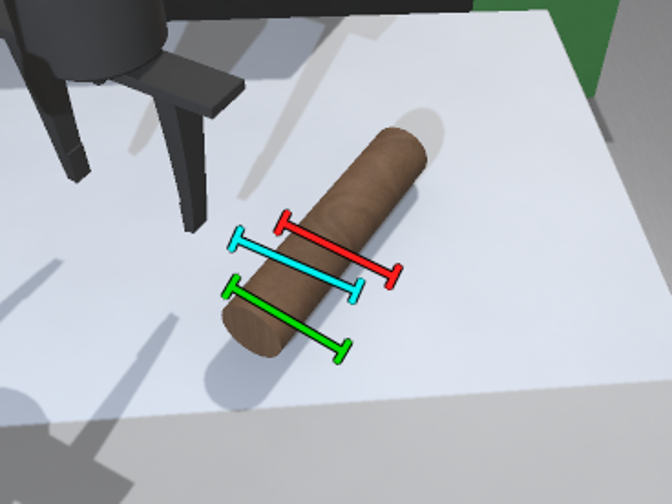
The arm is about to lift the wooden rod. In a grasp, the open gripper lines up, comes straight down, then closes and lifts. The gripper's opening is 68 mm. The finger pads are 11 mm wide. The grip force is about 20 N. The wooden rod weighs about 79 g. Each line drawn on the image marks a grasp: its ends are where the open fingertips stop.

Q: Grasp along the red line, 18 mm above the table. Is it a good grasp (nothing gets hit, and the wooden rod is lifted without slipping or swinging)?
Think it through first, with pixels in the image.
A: Open fingertips: (282, 222) and (393, 276)
Way in: clear.
The fingers overlap it by 15 mm from their tips.
Width at the pads: 34 mm
Once gripped, the pads press on it about 5° from head-on.
Weight: about 79 g
Center of mass: (333, 232), 10 mm horizontally from the middle of where it's gripped
The pads can hold that.
Answer: Yes
